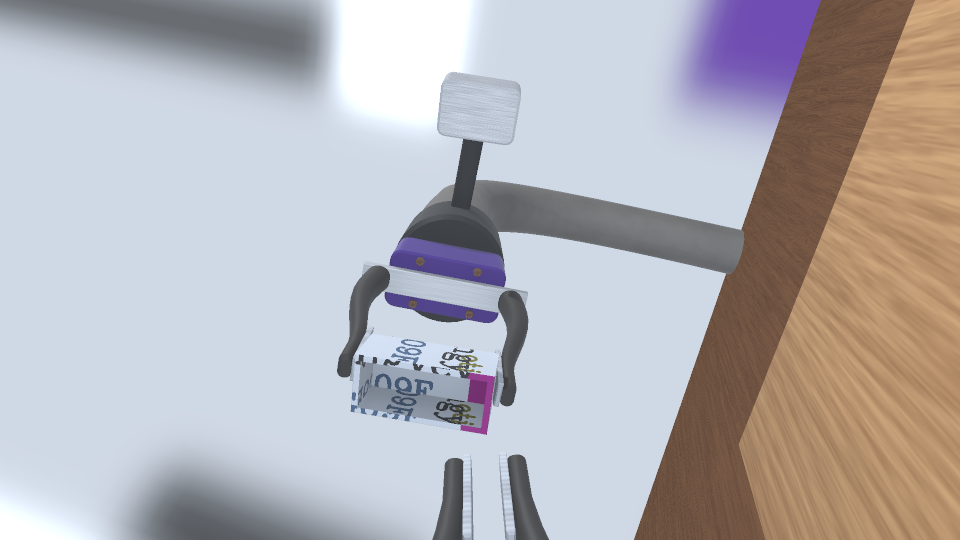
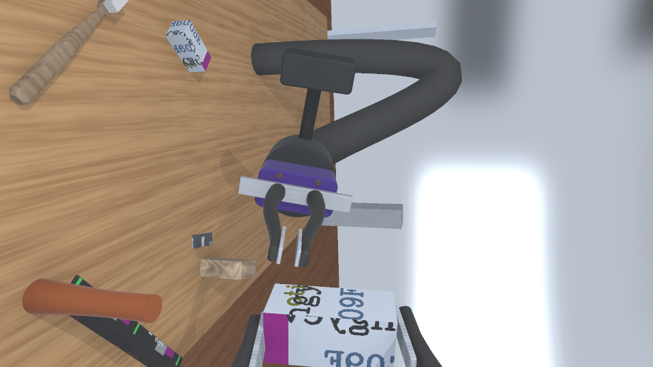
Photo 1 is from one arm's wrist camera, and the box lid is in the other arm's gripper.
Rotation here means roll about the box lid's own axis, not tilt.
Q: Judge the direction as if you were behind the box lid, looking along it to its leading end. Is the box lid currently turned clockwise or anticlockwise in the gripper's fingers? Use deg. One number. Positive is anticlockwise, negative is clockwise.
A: -4
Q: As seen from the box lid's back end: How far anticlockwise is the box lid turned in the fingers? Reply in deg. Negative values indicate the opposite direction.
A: -4
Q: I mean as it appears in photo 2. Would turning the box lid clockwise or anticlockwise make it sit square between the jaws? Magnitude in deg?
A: anticlockwise, 4 degrees
